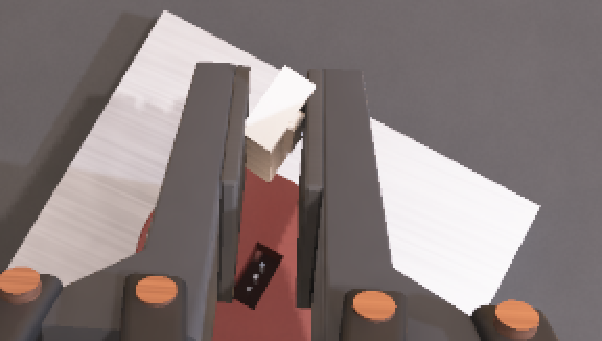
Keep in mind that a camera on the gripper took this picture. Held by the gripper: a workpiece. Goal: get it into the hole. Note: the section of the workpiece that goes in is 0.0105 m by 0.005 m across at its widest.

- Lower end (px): [274, 150]
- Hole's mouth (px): [255, 275]
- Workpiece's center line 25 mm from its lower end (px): [277, 109]
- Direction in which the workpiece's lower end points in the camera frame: [0.04, 0.21, 0.98]

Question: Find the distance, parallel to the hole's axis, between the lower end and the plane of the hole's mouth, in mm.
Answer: Unclear when looking along the axis: about 0 to 18 mm. A side view would settle it.
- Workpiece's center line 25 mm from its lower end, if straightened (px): [274, 108]
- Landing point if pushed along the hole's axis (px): [273, 166]

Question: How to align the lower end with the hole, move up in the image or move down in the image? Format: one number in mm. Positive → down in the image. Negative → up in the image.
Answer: 20

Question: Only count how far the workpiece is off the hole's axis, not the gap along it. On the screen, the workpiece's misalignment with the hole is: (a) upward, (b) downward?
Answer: (a) upward

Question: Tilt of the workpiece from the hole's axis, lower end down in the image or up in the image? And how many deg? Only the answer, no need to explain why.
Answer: 0°

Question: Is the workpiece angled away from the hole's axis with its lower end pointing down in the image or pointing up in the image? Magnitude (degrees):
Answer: 0°

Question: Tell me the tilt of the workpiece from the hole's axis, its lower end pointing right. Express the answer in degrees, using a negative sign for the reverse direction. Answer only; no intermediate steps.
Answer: -1

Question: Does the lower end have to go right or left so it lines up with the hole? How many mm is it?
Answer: Left, 4 mm

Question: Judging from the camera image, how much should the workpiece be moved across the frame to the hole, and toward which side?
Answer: 4 mm toward the left

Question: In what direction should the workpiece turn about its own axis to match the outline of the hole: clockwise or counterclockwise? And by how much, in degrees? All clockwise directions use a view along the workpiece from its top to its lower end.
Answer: Counterclockwise, 5°

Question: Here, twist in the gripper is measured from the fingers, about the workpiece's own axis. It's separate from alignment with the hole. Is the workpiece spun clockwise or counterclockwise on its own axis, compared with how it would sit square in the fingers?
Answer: Clockwise
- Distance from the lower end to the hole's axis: 20 mm
